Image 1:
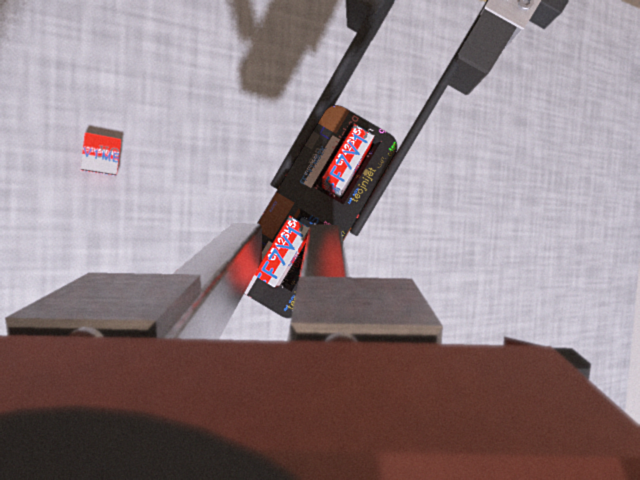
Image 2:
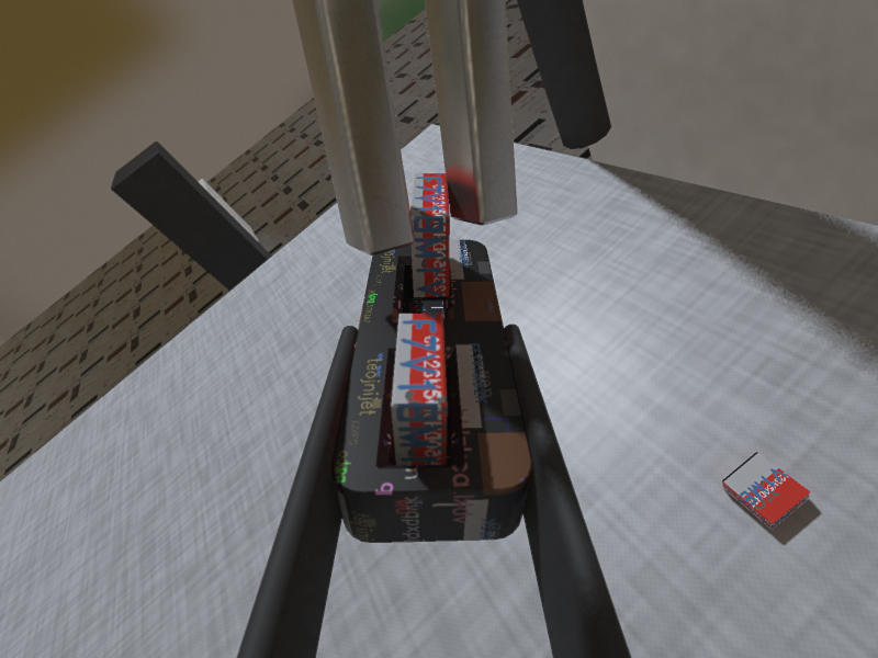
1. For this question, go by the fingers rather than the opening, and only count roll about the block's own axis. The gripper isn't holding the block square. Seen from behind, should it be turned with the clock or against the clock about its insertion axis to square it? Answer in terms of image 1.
It should be turned against the clock.
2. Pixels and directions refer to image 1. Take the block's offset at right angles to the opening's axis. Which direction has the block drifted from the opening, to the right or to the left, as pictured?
It has drifted to the left.
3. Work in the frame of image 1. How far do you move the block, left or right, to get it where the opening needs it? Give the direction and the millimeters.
4.0 mm right
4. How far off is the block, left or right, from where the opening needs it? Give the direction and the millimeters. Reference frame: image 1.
4.0 mm left
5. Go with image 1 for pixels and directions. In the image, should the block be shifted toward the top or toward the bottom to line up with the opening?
Toward the top
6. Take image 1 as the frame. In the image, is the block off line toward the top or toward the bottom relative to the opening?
Toward the bottom
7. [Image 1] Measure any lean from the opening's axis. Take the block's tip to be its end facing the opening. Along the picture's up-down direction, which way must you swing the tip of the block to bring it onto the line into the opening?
Upward
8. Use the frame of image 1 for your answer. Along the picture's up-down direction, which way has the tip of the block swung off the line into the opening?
Downward
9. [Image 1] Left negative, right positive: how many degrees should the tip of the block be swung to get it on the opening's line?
1.8°
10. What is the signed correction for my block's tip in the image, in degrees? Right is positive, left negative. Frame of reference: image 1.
1.8°
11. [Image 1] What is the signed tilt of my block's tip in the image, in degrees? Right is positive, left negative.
-1.8°
